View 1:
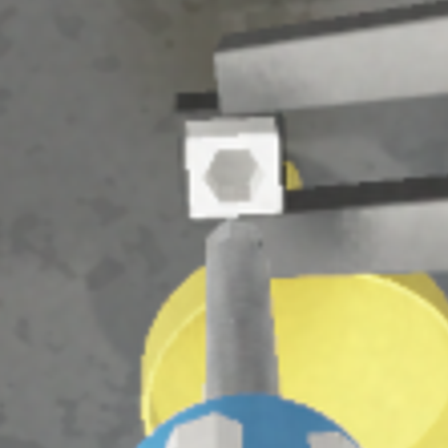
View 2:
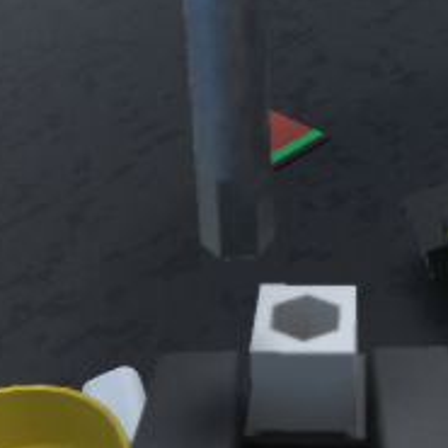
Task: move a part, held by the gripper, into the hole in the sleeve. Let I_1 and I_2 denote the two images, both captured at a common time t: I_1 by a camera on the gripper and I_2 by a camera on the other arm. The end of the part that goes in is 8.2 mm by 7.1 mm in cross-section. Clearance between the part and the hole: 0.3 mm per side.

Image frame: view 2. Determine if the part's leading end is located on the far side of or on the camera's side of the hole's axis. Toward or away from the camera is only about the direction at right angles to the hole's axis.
far side
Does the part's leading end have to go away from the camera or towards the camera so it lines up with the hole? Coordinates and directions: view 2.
towards
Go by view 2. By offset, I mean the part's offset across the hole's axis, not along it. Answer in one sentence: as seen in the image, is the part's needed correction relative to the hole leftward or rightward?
Its needed correction is rightward.
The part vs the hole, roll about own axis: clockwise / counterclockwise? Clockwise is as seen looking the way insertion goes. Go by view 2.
clockwise
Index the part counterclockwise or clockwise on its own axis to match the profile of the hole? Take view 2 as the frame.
counterclockwise
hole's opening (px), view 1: [234, 176]
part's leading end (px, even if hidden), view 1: [235, 244]
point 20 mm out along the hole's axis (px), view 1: [238, 215]
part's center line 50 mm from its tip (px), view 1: [242, 377]
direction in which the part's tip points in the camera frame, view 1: [-0.04, -0.29, 0.96]
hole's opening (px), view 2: [305, 317]
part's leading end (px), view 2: [238, 244]
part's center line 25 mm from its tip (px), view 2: [226, 31]
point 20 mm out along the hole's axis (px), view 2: [300, 160]
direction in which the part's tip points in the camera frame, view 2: [0.02, 0.92, 0.39]
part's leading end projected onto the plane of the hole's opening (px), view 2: [242, 314]
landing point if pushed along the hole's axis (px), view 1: [233, 225]
